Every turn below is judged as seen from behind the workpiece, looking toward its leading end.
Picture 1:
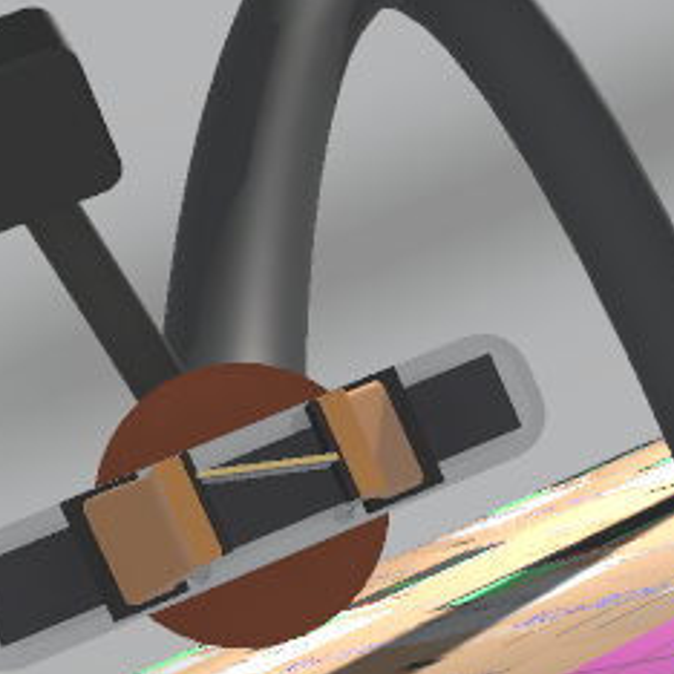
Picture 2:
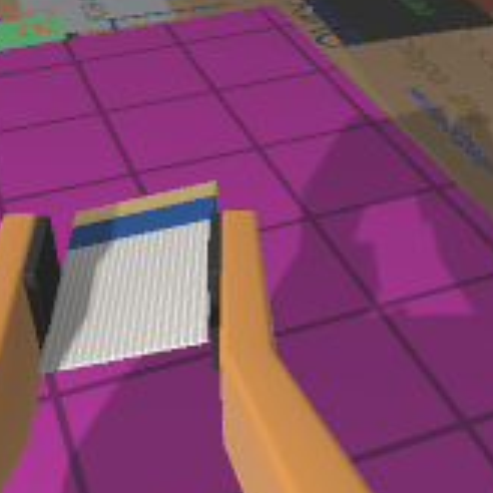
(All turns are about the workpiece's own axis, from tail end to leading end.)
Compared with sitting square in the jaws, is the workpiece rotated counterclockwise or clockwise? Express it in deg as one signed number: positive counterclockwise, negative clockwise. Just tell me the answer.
15.4
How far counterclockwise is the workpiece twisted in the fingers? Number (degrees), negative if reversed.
15.4
